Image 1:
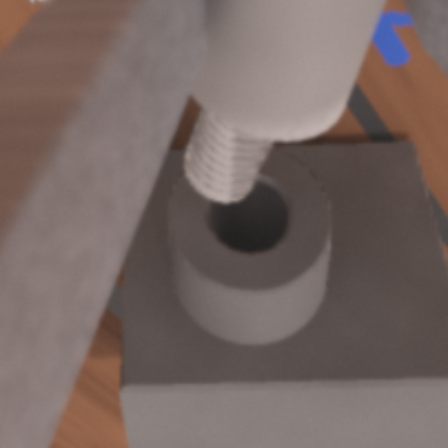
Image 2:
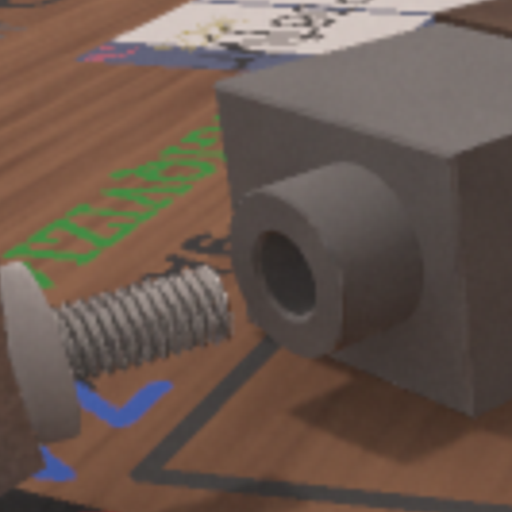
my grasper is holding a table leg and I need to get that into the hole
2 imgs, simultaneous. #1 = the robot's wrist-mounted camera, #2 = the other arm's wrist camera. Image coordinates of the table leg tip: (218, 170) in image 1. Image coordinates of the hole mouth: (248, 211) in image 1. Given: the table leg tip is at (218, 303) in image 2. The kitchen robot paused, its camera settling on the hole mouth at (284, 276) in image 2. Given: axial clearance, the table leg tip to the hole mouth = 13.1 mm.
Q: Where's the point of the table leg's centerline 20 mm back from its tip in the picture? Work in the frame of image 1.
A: (260, 67)
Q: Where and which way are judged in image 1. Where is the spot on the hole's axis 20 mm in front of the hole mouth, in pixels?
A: (249, 122)
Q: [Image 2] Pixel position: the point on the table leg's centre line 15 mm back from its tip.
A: (94, 337)
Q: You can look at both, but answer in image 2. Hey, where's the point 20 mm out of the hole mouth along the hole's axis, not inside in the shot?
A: (151, 328)
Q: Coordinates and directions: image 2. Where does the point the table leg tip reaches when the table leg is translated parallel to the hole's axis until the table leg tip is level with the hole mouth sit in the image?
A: (303, 270)
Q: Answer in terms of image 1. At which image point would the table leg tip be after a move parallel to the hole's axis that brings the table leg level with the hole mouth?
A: (220, 226)
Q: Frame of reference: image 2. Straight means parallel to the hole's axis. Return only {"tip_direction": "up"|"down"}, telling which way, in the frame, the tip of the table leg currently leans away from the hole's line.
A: {"tip_direction": "down"}
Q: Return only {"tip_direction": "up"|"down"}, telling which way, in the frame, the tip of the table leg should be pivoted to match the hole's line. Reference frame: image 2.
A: {"tip_direction": "up"}
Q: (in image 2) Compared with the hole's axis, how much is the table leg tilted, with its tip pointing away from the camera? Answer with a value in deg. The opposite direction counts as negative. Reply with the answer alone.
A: -14
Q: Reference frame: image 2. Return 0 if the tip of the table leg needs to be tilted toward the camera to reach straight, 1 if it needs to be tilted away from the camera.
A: 1
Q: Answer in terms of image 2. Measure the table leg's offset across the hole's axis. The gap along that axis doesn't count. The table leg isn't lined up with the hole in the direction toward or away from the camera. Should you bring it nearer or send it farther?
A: Farther
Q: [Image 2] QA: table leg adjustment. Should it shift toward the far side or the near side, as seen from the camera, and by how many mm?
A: Far side, 5 mm
